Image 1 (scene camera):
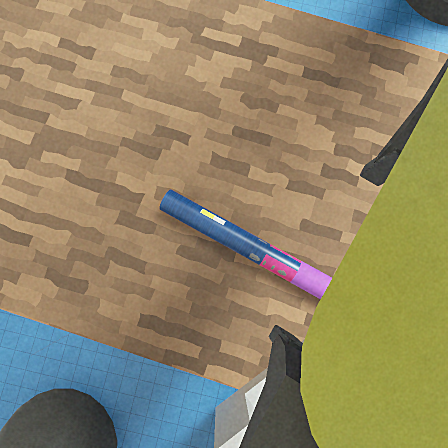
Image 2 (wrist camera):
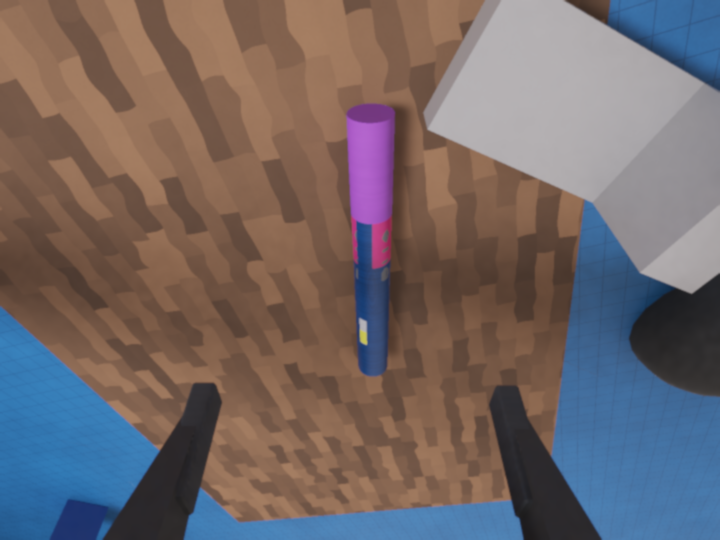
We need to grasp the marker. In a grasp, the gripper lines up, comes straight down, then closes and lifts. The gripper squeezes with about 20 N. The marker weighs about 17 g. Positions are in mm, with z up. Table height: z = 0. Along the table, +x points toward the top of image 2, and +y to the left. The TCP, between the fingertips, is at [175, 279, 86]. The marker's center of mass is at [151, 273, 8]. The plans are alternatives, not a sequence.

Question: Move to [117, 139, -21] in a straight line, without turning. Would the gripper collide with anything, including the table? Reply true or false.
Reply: true

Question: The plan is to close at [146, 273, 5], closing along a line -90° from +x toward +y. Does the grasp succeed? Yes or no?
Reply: Yes

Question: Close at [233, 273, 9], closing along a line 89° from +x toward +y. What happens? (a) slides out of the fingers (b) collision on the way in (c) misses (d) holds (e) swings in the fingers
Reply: b

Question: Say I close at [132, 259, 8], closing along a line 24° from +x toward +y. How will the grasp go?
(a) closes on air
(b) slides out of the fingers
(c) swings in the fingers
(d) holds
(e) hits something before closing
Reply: e

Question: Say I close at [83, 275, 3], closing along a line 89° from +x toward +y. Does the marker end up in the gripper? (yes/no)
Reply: yes
